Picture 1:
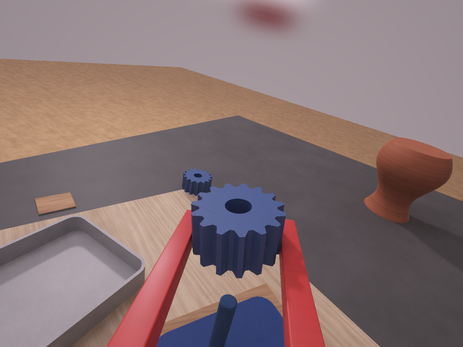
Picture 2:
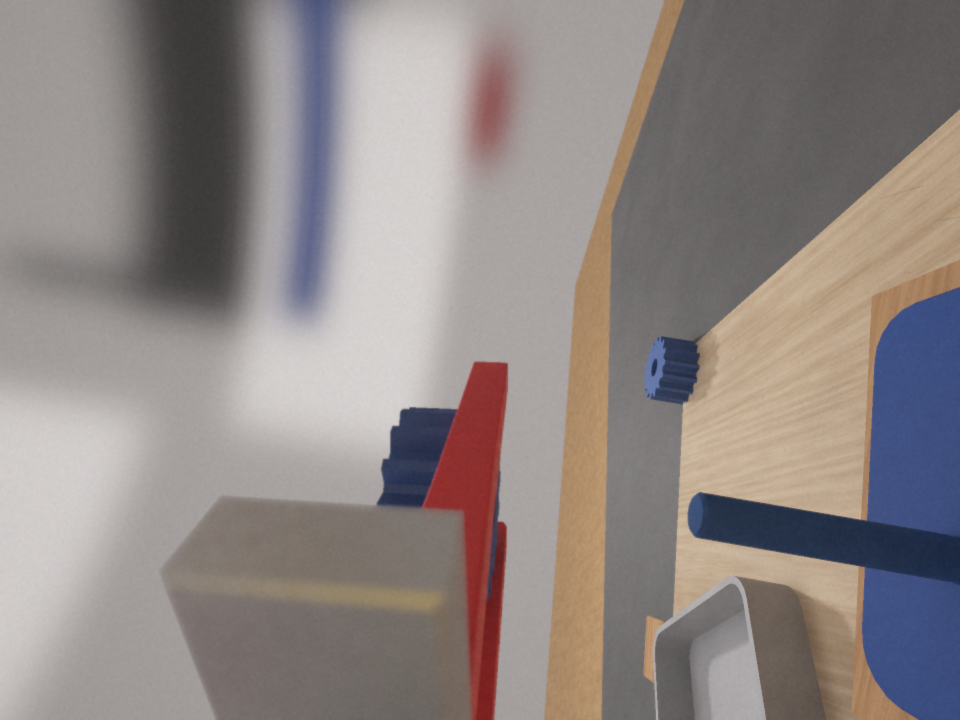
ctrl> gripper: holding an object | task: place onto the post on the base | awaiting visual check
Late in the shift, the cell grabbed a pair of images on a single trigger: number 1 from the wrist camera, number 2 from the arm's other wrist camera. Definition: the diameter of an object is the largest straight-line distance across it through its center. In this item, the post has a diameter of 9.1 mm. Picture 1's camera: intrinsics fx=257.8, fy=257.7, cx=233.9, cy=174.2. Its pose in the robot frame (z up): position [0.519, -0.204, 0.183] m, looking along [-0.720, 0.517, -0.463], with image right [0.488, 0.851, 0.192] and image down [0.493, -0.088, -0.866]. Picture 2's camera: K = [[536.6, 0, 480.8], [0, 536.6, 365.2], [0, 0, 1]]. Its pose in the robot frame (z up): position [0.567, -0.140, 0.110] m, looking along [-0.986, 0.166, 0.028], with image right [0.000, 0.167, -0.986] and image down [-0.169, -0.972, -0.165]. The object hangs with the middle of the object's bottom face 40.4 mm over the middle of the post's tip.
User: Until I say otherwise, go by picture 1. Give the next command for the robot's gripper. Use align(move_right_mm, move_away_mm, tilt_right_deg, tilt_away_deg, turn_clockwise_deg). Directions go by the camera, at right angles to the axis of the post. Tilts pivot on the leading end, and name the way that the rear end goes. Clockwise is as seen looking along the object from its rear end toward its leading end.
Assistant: align(3.9, 2.4, 9, 0, 0)
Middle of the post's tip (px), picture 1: (228, 301)
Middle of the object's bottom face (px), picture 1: (236, 243)
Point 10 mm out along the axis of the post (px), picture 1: (232, 288)
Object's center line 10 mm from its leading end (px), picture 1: (237, 224)
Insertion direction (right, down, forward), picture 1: [-0.19, 0.87, 0.46]
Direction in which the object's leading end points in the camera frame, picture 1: [-0.04, 0.89, 0.45]
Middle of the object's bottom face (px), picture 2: (494, 502)
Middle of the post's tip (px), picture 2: (694, 514)
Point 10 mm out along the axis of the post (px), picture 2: (645, 505)
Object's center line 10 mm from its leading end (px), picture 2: (445, 499)
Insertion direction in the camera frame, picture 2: [0.99, 0.16, -0.03]
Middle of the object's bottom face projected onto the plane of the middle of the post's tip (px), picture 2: (691, 536)
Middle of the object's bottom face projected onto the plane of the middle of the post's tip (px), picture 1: (220, 302)
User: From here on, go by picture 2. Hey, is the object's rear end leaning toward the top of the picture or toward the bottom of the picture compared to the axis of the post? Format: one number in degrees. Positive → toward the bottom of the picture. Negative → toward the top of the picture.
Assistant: +6
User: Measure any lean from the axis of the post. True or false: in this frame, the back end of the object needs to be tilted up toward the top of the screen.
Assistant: True
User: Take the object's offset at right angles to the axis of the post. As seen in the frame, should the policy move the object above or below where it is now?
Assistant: Above
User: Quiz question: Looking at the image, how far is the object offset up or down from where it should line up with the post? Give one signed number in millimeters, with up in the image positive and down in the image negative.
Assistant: -4 mm
